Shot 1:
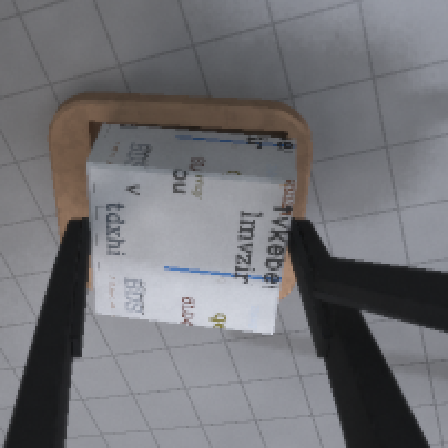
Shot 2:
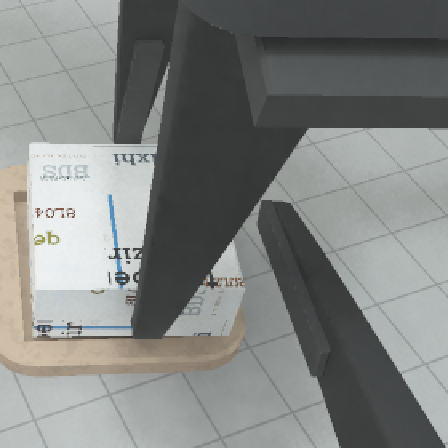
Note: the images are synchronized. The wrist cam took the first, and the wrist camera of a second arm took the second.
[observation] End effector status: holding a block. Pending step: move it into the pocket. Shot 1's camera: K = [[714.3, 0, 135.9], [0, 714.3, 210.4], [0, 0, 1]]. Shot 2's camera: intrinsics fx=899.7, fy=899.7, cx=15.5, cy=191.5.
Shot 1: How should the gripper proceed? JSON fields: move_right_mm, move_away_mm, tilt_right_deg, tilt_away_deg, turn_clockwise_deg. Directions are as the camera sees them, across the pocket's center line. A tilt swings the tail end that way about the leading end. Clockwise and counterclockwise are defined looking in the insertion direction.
{"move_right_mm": -2.1, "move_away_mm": 1.8, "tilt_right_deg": 0, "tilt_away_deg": 0, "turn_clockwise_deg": -2}
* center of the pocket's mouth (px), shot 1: (185, 208)
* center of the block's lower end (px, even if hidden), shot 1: (193, 208)
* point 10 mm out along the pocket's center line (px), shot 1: (180, 230)
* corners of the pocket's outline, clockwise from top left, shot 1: (88, 121), (288, 131), (272, 286), (100, 271)
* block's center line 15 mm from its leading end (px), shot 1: (187, 242)
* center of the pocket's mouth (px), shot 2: (113, 258)
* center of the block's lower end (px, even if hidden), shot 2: (120, 261)
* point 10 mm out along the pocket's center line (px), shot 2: (117, 233)
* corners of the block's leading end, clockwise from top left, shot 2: (29, 197), (194, 197), (224, 334), (36, 335)
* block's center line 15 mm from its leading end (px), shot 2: (127, 222)
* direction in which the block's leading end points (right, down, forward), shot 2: [-0.03, 0.69, 0.73]
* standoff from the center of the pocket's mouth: 1.6 mm
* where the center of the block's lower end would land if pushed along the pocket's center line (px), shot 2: (120, 265)
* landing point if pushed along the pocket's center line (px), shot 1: (194, 204)
